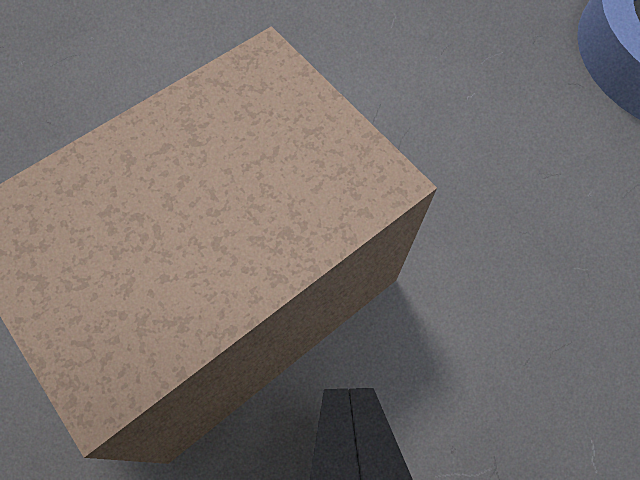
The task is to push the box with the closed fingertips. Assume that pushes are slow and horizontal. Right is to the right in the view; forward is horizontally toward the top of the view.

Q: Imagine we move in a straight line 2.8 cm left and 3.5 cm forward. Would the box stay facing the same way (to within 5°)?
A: Yes.
